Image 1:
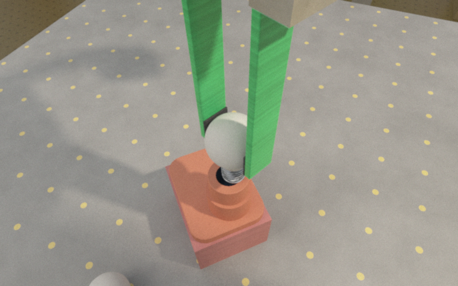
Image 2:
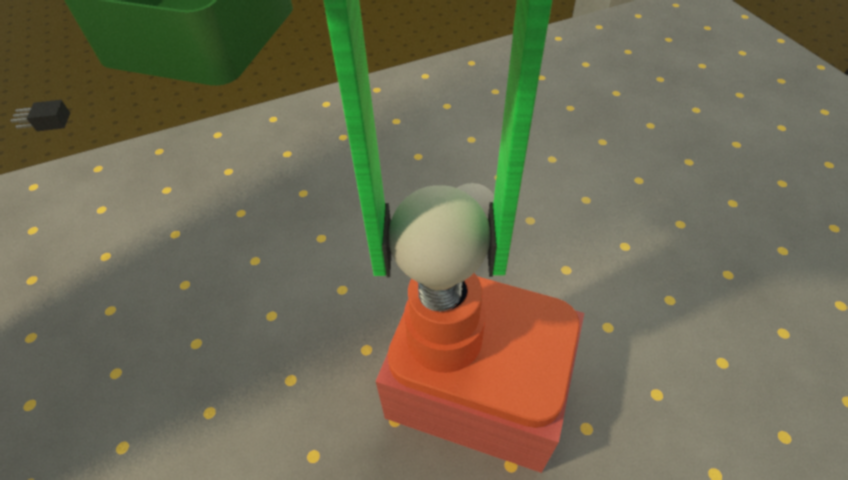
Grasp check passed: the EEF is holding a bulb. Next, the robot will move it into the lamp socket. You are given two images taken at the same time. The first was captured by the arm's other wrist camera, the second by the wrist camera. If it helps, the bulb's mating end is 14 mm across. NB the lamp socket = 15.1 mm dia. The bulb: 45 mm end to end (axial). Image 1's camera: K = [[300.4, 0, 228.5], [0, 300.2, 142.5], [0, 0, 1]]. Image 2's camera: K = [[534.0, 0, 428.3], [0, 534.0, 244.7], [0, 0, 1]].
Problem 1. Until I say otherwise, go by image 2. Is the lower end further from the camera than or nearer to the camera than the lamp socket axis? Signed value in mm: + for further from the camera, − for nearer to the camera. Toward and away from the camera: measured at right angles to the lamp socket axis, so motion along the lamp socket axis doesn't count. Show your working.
Image 2: lower end at (439, 294), lamp socket at (445, 290)
Image 1: lower end at (233, 173), lamp socket at (228, 174)
Let g be the gap along the axis, d the offset away from image 2's camera, and s the offset to the right in image 2
s ≈ -1.8 mm
In image 2 it looks -1.4 mm out along the axis: 0.53 g + 0.85 d + 0.01 s = -1.4
In image 1 it looks 0.6 mm out along the axis: 0.52 g - 0.54 d + 0.67 s = 0.6
Solving: g = 1.1 mm, d = -2.3 mm
Answer: -2.3
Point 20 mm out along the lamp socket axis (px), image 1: (227, 155)
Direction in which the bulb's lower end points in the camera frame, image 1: [0.02, 0.60, 0.80]
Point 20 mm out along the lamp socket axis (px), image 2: (445, 254)
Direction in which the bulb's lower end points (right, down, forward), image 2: [0.02, 0.60, 0.80]
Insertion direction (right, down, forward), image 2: [0.02, 0.60, 0.80]
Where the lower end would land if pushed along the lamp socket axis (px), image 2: (439, 296)
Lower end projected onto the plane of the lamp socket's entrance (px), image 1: (233, 174)

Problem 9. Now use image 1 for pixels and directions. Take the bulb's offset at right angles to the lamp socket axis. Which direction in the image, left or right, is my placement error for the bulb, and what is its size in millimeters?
Right, 2.9 mm

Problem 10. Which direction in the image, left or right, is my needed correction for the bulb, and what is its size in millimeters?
Left, 2.9 mm
